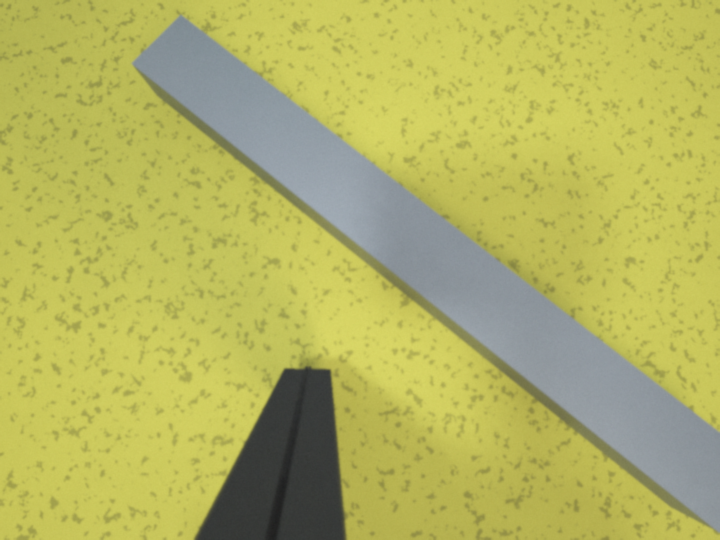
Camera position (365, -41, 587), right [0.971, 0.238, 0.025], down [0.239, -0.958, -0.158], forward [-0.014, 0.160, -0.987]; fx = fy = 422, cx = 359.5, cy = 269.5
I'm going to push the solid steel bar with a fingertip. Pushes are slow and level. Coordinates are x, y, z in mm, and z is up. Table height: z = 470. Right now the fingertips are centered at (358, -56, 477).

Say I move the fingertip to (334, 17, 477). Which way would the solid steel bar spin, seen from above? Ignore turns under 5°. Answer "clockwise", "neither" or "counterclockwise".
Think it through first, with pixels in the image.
The push goes from (308, 391) to (292, 109).
In the image, it goes mostly up.
The center of mass is at (422, 257).
The push's line passes left of the center of mass.
Pushing up, left of the center of mass, turns it clockwise.
Answer: clockwise
